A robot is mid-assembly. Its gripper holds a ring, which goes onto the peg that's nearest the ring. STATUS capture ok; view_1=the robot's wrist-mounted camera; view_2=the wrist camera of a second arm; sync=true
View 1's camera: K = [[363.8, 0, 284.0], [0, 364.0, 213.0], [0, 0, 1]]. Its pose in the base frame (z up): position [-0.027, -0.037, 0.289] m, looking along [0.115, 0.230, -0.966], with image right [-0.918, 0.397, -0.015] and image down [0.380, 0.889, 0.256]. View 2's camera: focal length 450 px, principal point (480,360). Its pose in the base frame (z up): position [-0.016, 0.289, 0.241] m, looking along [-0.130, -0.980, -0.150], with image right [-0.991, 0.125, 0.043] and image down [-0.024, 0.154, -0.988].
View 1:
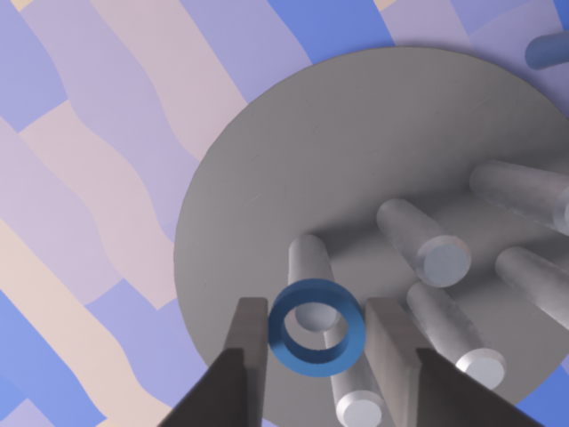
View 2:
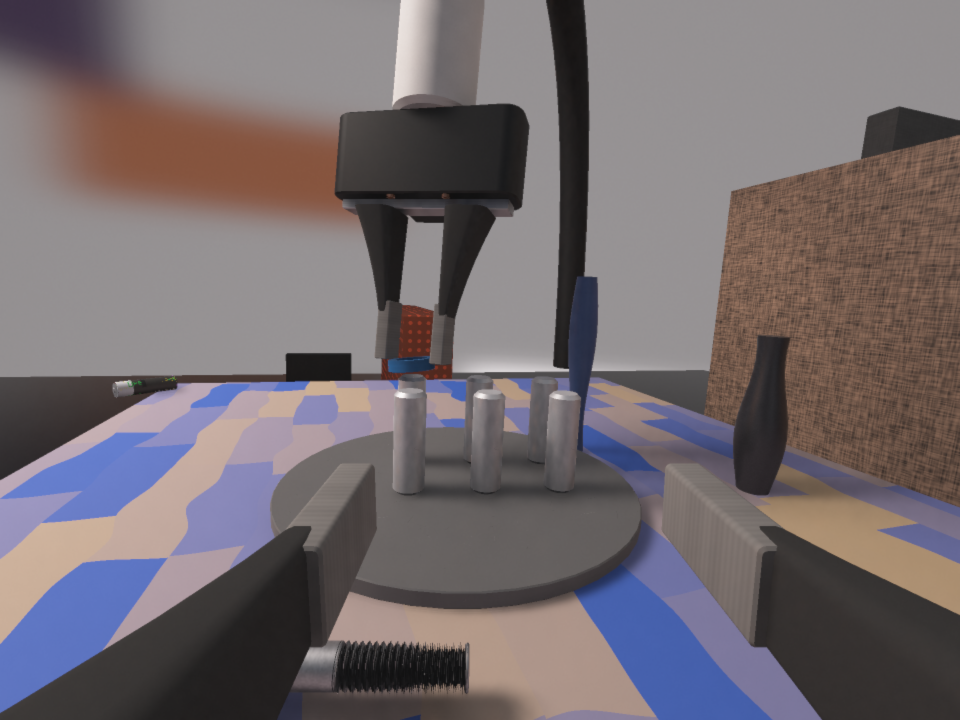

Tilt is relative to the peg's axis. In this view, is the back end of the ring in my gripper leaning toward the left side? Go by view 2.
Yes
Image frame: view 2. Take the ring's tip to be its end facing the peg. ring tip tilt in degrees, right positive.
5
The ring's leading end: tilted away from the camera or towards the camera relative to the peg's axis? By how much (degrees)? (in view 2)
towards, 4 deg
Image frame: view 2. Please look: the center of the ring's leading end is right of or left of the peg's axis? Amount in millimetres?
0 mm
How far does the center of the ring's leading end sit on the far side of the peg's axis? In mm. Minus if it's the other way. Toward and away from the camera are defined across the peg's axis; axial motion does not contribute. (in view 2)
0
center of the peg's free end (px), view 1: (315,313)
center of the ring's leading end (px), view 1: (316,321)
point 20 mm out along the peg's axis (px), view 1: (320,354)
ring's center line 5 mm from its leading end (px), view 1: (315,330)
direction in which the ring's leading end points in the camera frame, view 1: [0.13, -0.23, 0.96]
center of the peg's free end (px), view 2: (412,375)
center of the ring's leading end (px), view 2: (412,369)
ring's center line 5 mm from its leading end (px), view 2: (411,361)
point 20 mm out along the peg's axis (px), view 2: (413,342)
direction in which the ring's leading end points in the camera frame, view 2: [0.06, 0.99, 0.09]
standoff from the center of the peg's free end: 4 mm
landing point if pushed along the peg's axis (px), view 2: (412,375)
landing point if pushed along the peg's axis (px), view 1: (315,314)
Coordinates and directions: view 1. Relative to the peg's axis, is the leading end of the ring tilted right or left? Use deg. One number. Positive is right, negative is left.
+6
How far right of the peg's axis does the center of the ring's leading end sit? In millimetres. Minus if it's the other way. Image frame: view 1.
0
